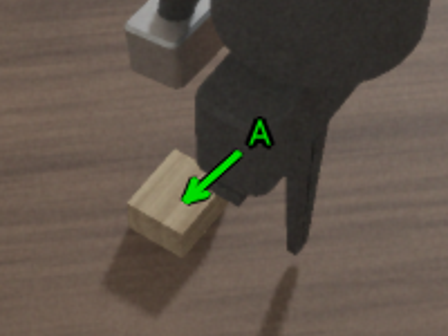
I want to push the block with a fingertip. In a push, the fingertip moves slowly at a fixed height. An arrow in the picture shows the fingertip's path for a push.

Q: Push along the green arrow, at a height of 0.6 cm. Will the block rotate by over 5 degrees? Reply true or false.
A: false
